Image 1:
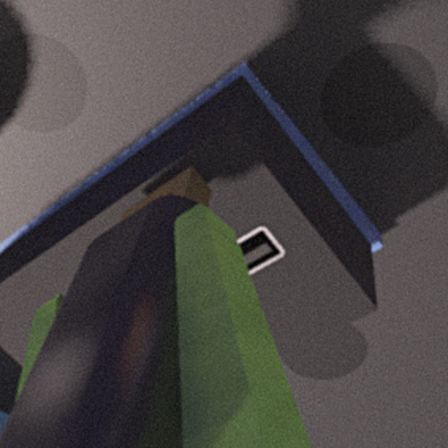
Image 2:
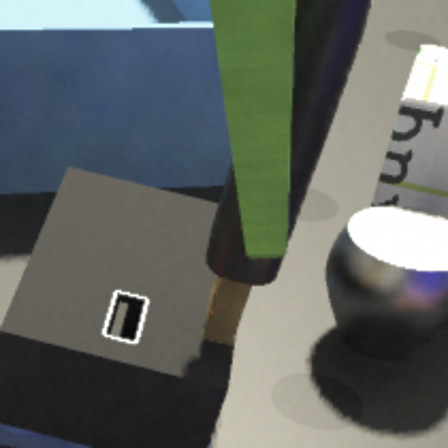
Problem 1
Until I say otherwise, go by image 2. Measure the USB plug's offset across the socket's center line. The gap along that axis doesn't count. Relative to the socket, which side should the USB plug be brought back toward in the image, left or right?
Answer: Left
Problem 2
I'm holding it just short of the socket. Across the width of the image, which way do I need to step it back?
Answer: To the left.
